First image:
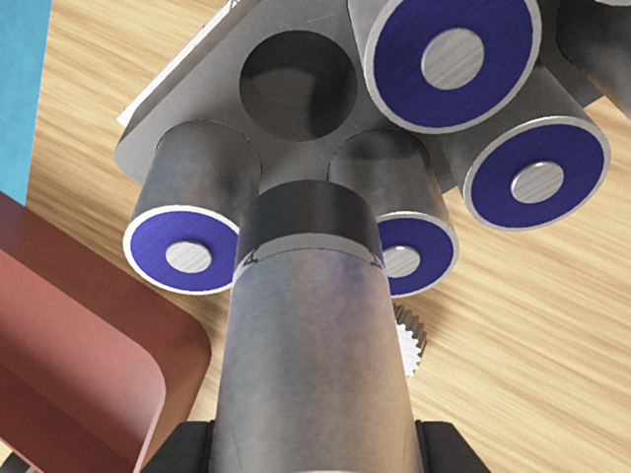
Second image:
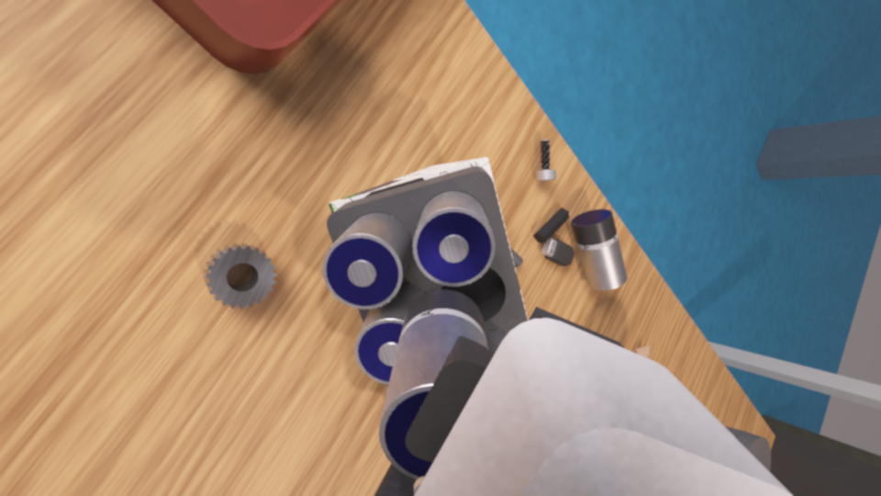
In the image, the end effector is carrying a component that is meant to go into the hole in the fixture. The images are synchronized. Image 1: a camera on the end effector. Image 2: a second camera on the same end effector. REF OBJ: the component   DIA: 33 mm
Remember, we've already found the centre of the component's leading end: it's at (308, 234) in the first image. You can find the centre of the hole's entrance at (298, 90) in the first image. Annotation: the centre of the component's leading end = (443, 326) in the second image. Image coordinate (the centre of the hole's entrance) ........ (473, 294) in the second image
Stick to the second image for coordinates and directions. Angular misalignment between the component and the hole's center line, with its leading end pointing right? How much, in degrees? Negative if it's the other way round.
0.0

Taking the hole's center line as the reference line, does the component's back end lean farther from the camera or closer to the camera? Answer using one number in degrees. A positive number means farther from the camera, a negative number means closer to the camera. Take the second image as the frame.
0.0

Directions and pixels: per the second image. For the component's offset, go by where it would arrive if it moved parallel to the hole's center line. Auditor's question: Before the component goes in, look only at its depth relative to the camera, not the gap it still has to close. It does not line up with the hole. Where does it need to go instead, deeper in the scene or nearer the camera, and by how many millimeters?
Deeper in the scene, 5.8 mm

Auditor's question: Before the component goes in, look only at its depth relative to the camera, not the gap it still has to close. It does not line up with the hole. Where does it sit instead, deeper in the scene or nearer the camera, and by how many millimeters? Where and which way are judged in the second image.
Nearer the camera, 5.8 mm
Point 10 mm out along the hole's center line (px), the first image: (299, 107)
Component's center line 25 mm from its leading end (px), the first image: (311, 318)
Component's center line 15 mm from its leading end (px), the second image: (443, 345)
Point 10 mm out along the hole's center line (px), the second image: (474, 302)
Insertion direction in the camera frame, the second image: [0.02, -0.30, 0.95]
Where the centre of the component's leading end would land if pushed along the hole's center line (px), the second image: (445, 285)
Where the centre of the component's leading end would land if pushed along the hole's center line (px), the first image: (305, 137)
